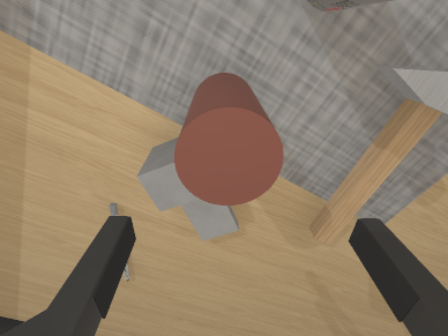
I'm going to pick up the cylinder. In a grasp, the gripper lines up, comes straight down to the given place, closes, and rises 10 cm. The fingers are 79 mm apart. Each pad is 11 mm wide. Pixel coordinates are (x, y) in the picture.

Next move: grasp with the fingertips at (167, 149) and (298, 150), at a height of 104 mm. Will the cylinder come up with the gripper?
Yes
